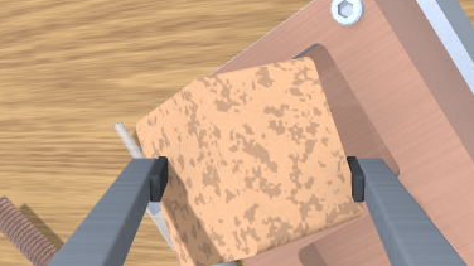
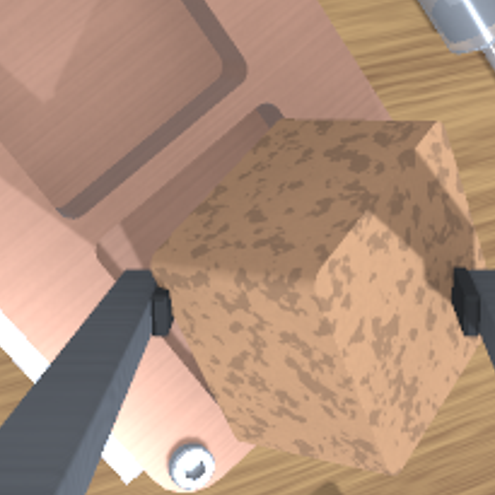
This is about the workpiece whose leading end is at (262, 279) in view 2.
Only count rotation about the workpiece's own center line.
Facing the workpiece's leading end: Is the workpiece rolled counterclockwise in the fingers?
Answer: No
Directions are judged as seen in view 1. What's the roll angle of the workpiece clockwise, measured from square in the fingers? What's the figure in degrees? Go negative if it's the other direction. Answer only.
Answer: -32
